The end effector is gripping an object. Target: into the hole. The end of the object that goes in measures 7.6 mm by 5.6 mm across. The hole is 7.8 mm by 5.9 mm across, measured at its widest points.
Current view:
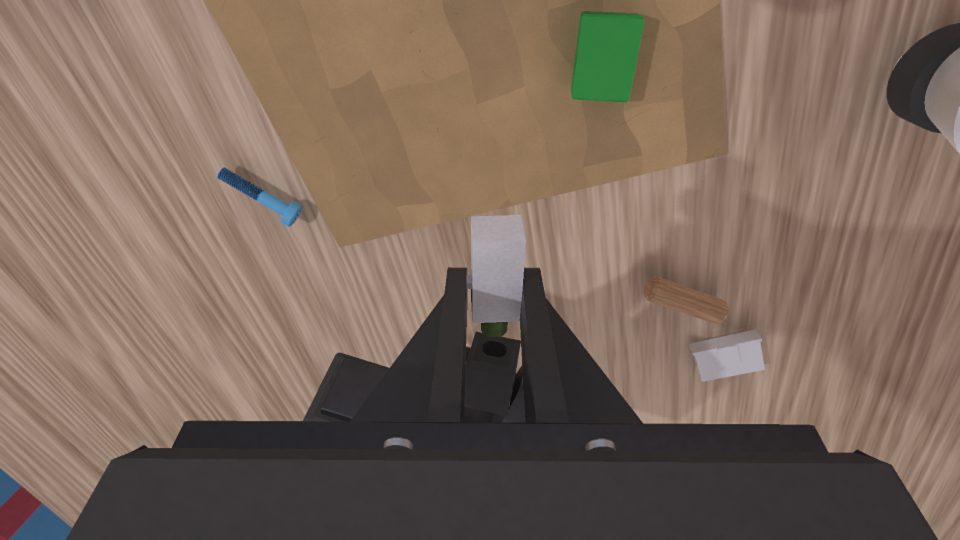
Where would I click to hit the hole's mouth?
(494, 348)
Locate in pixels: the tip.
(494, 329)
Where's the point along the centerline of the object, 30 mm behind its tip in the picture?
(496, 250)
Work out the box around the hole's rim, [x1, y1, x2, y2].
[481, 340, 507, 357]
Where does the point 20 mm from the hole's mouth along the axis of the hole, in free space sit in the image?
(499, 303)
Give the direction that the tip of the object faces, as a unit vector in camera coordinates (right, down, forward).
[0.00, 0.72, 0.70]
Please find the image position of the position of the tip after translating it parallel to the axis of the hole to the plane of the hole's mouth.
(491, 357)
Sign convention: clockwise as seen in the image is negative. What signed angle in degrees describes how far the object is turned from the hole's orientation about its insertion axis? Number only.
16
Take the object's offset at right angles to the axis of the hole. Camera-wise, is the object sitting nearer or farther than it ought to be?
nearer
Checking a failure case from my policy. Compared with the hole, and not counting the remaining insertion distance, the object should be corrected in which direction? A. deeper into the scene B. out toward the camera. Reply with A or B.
A
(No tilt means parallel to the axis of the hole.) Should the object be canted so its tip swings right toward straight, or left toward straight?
Left
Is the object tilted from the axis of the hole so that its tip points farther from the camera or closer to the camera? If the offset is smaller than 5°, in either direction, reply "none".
none
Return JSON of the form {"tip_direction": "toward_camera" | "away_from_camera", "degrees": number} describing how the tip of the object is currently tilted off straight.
{"tip_direction": "away_from_camera", "degrees": 3}
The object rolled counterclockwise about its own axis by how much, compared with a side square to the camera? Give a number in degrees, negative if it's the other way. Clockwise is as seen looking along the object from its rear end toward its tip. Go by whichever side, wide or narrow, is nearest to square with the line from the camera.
6
